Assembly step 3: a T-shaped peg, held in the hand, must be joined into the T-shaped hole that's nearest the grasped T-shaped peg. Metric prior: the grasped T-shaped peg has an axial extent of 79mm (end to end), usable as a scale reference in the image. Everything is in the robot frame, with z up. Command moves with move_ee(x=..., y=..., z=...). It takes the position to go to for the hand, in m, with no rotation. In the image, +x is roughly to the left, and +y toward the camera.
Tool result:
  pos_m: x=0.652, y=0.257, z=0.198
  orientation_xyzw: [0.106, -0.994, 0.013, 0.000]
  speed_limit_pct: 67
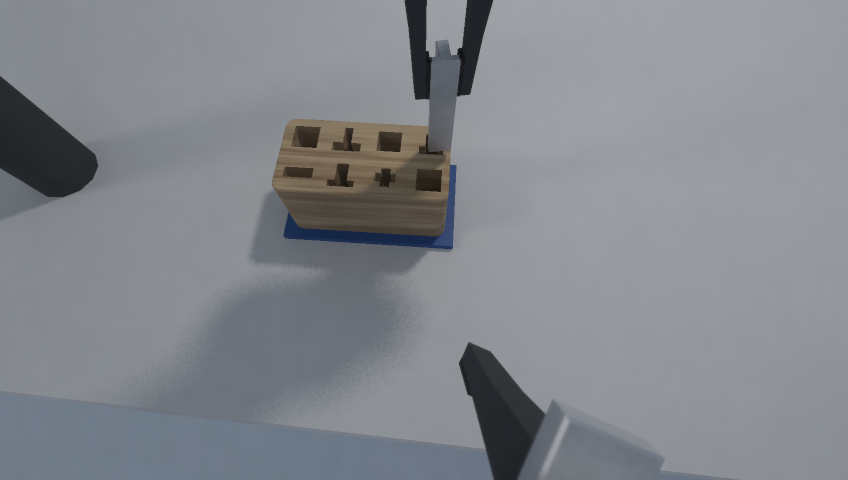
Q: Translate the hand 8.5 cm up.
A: move_ee(x=0.652, y=0.257, z=0.283)
